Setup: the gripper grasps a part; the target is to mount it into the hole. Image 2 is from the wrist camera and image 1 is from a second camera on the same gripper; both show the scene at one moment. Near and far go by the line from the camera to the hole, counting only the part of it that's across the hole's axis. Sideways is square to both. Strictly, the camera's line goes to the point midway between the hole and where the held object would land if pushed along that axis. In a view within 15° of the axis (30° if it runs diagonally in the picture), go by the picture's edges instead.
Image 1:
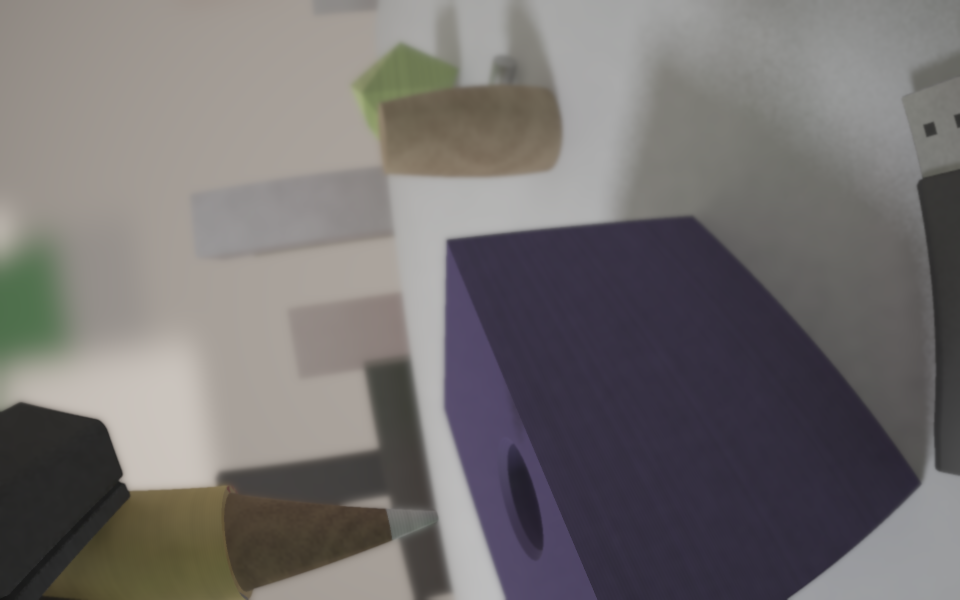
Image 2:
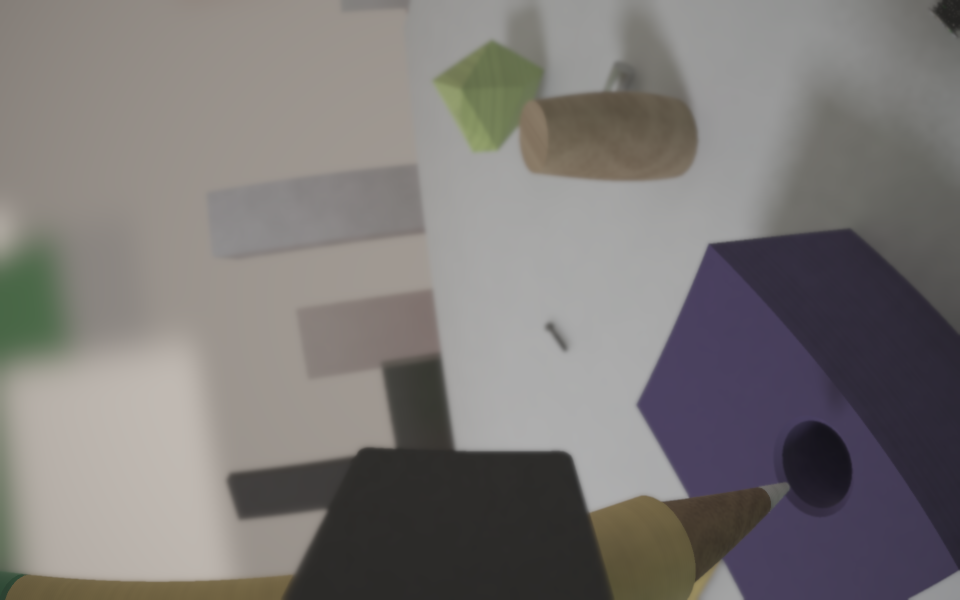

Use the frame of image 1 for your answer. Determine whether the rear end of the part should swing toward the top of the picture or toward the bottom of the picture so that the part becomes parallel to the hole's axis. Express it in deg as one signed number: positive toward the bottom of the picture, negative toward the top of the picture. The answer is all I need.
1
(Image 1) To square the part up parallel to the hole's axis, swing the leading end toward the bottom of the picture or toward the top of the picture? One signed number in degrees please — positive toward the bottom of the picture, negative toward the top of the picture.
-1
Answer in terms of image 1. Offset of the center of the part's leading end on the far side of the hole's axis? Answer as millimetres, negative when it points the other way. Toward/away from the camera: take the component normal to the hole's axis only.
-4.8
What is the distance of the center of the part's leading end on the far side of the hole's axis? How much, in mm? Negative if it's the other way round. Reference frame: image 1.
-4.8
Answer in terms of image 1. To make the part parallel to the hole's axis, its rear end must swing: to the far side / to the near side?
Far side
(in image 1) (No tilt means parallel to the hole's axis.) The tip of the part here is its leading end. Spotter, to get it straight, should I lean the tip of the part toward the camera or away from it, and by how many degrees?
Toward the camera, 5°
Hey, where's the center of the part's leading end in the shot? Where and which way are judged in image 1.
(438, 515)
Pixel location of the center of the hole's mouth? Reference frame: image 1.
(518, 499)
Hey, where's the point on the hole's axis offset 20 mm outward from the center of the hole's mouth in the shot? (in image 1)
(384, 529)
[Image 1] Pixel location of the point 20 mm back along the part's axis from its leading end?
(289, 537)
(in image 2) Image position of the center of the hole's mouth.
(811, 467)
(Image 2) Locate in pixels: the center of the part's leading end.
(785, 487)
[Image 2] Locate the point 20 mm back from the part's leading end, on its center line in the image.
(695, 534)
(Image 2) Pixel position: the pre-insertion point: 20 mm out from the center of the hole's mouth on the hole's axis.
(734, 510)
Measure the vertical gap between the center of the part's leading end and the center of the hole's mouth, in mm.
12.5
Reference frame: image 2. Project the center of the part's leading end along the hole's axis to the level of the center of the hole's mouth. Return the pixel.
(829, 460)
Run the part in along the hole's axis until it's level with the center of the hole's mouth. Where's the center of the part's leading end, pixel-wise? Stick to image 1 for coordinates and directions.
(525, 494)
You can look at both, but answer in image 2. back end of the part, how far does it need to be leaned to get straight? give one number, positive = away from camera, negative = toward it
+5°
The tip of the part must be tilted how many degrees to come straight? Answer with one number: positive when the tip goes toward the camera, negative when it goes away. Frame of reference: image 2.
+5°
